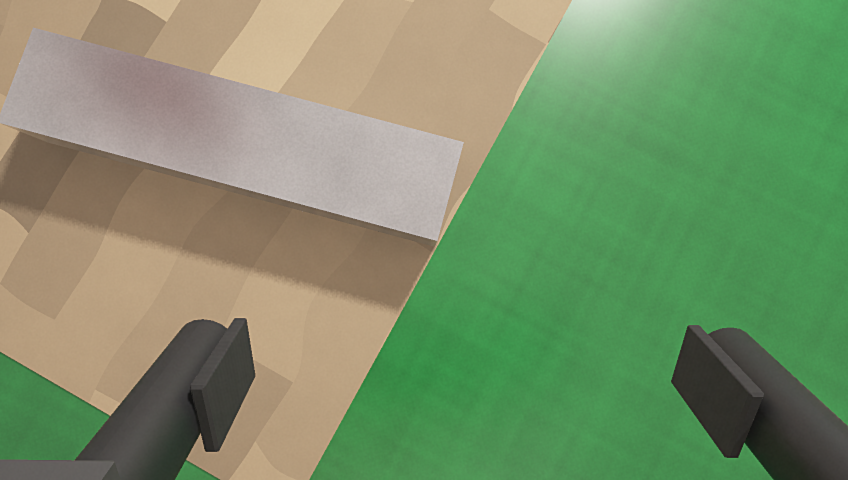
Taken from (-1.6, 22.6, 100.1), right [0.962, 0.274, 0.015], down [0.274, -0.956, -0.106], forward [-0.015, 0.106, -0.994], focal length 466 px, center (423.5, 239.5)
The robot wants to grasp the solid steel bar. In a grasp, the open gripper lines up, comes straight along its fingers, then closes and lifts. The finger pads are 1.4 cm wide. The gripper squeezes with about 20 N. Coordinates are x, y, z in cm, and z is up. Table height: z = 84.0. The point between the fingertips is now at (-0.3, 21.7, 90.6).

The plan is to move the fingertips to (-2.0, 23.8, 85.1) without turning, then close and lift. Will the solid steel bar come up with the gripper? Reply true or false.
false

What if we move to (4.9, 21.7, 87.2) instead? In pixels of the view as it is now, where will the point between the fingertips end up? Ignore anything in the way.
(637, 386)

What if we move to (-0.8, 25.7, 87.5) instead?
(473, 190)

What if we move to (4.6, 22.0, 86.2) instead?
(615, 368)

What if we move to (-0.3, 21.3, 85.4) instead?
(445, 341)

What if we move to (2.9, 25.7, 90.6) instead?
(666, 207)

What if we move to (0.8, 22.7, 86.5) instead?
(496, 308)

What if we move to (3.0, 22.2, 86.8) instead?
(569, 348)

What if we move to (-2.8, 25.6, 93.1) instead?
(396, 88)
